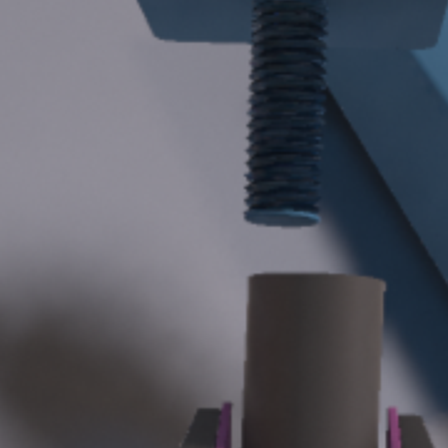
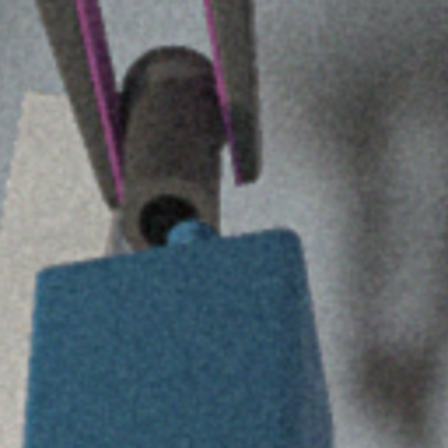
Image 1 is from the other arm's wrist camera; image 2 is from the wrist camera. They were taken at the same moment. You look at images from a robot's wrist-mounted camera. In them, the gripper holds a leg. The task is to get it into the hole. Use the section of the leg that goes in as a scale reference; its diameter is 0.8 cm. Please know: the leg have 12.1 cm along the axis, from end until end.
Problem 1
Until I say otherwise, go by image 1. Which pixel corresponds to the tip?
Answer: (281, 222)

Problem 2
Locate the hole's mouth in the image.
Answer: (316, 280)

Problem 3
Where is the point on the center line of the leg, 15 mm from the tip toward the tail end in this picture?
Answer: (287, 74)

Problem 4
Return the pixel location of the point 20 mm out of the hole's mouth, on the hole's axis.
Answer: (324, 83)

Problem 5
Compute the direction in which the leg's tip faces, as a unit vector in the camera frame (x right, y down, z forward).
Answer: [-0.04, 1.00, -0.05]

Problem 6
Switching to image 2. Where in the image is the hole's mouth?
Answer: (170, 224)

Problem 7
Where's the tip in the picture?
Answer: (196, 245)

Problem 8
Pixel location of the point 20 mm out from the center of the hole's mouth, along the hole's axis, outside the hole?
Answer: (166, 322)

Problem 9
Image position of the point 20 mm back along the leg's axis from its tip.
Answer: (193, 346)

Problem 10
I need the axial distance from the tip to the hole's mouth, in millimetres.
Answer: 5.7

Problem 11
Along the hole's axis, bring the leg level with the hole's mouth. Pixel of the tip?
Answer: (197, 219)

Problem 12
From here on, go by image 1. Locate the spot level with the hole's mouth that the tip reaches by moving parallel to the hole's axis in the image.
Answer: (279, 278)
